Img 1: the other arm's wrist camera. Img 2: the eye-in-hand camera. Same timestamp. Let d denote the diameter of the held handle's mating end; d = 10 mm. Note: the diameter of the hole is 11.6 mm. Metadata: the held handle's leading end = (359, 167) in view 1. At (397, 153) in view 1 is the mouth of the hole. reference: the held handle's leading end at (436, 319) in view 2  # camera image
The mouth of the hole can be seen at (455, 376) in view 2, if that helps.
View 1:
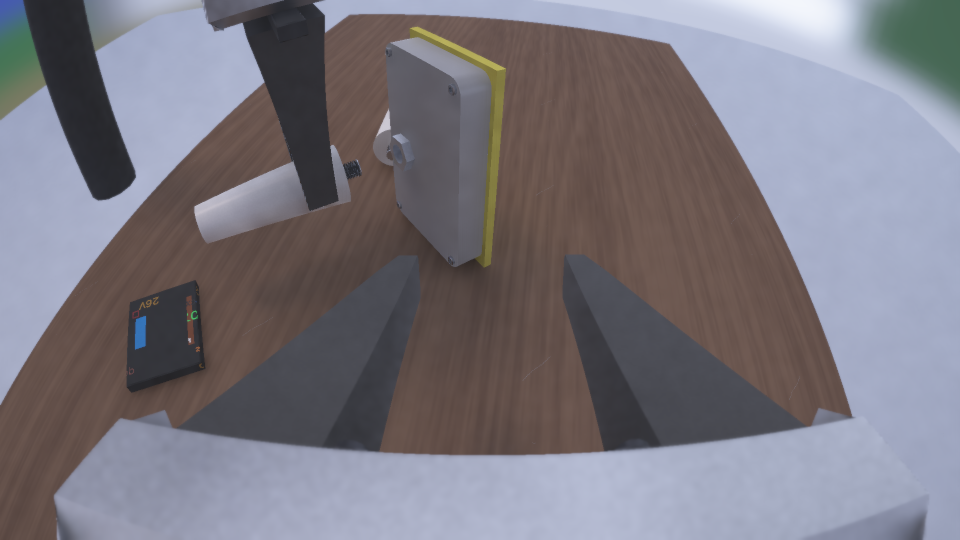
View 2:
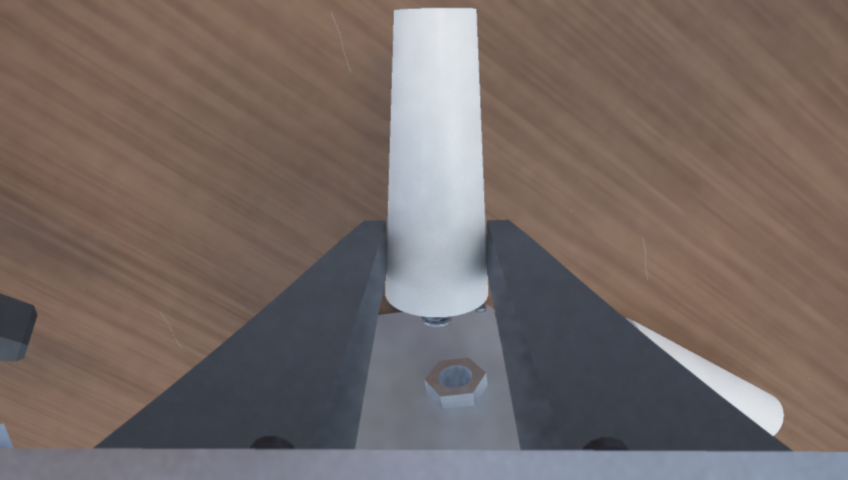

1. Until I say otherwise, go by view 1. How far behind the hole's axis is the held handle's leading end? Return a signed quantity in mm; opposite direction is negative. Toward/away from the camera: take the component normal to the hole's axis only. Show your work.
View 1: leading end at (359, 167), hole at (397, 153)
View 2: leading end at (436, 319), hole at (455, 376)
Let g be the gap along the axis, d the offset away from view 1's camera, and s the offset downward in view 1
s ≈ 0.0 mm
In view 1 it looks 22.1 mm out along the axis: 0.93 g + 0.37 d = 22.1
In view 2 it looks -3.1 mm across the axis (right is positive): 0.85 d - 0.52 s = -3.1
Solving: g = 25.2 mm, d = -3.6 mm
So: -3.6

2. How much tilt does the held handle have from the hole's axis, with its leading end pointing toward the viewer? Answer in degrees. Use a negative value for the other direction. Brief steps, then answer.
If it were straight, the held handle would be seen about 73° from end-on
It's seen about 81° from end-on
Its tail end leans 81 - 73 = 8° away from the viewer, so its leading end points toward the viewer
So: 8

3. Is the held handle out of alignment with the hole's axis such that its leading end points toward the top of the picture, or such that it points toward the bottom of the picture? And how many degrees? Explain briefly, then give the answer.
Leading end at (359, 167)
50 mm back along its center line: (271, 197)
If it were straight, that would be at (272, 200)
The difference has a component of 2.7 px toward the top of the picture
At about 1.91 px/mm, that's 2.7 / 1.91 = 1.4 mm
Its tail end leans asin(1.4 / 50) = 2° that way, so its leading end points toward the bottom of the picture
So: 2° down
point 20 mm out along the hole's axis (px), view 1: (365, 165)
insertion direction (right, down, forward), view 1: [0.81, -0.39, 0.43]
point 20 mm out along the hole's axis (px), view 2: (448, 328)
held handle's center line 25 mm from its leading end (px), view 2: (436, 247)
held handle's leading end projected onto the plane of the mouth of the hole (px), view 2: (446, 381)
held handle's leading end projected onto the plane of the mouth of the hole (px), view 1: (400, 153)

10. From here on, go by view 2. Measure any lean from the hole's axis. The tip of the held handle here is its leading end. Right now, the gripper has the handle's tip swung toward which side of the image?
Left

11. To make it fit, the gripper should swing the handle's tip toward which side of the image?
Right
